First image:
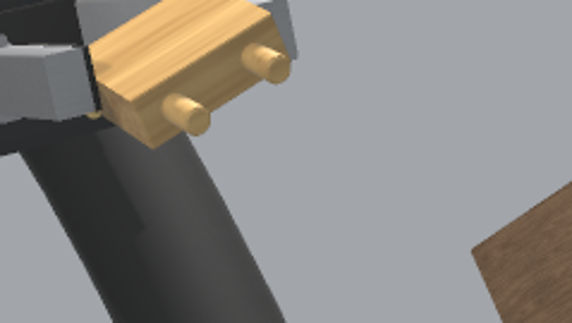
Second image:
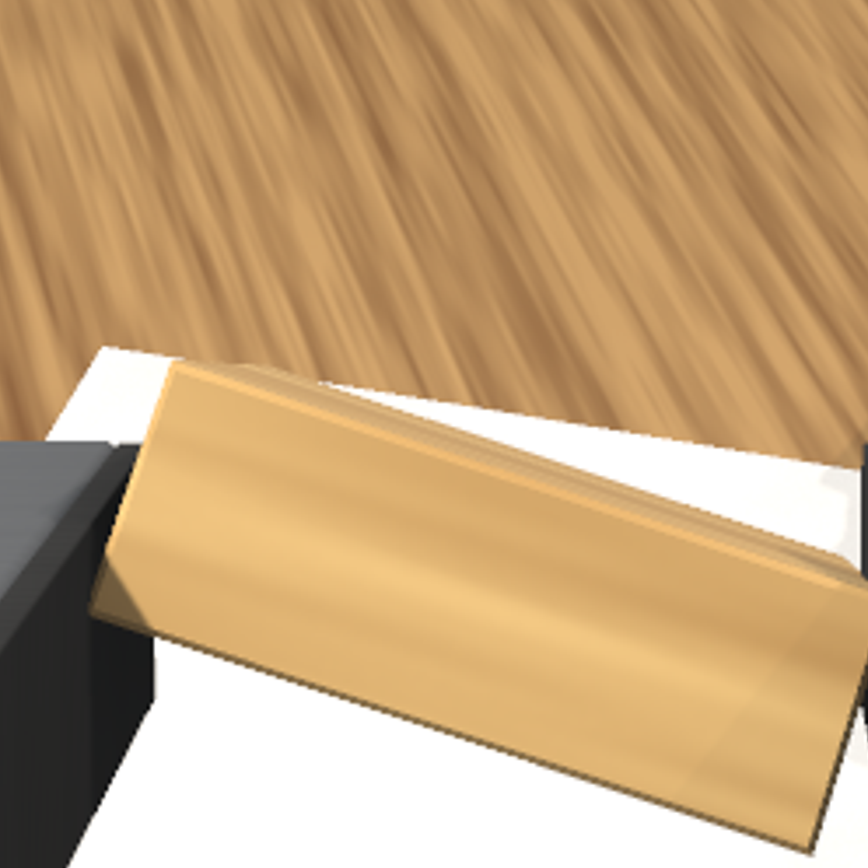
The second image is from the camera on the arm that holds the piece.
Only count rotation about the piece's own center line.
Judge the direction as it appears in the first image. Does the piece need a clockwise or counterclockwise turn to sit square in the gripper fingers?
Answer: Clockwise
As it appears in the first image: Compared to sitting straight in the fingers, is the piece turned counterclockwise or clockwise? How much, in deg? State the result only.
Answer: 18.2° counterclockwise
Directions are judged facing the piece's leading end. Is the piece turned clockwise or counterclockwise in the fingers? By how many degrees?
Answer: 18.2° counterclockwise
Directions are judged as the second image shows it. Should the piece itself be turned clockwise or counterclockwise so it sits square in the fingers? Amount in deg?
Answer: 18.2° counterclockwise
